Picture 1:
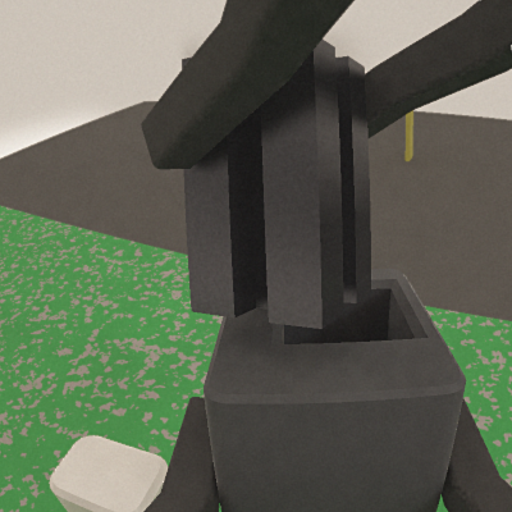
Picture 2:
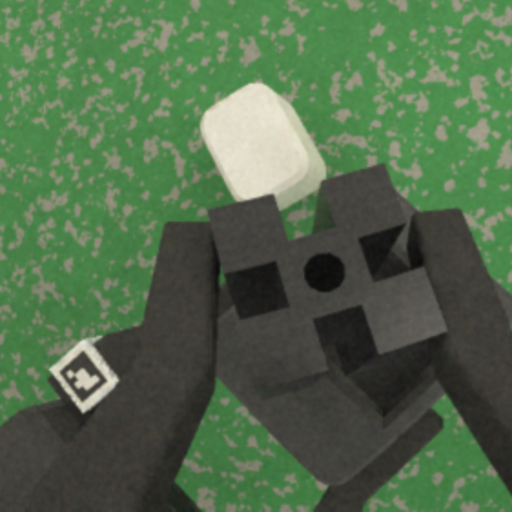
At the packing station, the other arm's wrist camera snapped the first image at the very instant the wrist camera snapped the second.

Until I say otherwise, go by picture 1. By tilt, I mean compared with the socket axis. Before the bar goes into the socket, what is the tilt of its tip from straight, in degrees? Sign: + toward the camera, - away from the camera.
+10.6°
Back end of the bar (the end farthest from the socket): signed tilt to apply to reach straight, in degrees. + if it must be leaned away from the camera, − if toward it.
-10.6°
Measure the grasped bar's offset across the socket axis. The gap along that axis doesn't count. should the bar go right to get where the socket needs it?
yes
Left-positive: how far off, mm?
13.3 mm
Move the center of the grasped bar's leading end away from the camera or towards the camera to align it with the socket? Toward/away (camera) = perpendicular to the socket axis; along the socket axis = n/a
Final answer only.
away
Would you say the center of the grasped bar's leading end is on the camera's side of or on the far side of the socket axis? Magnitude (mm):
11.2 mm to the camera's side
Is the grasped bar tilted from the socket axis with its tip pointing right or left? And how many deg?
1.2° right
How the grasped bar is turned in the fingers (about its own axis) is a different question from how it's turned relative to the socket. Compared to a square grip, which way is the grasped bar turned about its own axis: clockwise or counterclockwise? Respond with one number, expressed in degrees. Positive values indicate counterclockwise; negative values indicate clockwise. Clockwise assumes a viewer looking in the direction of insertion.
13.5
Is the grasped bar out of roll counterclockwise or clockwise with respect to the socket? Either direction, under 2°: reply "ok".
clockwise
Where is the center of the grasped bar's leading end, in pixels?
[286, 302]
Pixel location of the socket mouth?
[343, 307]
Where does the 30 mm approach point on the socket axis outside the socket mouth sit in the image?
[344, 189]
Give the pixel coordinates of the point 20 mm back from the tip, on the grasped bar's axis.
[283, 212]
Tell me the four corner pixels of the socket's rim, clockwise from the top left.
[282, 285], [391, 281], [417, 334], [280, 339]
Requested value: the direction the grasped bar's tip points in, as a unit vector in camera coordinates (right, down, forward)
[0.03, 1.00, 0.05]
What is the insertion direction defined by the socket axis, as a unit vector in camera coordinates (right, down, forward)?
[0.03, 0.97, 0.23]
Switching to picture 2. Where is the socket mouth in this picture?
[385, 331]
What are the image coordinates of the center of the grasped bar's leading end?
[309, 321]
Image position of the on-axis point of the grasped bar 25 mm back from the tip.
[315, 303]
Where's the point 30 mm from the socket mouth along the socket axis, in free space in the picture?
[388, 332]
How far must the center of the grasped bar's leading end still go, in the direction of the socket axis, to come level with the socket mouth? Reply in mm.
6.9 mm
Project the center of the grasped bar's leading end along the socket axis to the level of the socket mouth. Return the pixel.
[312, 322]
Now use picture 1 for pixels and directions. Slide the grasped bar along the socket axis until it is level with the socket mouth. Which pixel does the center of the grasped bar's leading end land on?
[287, 329]
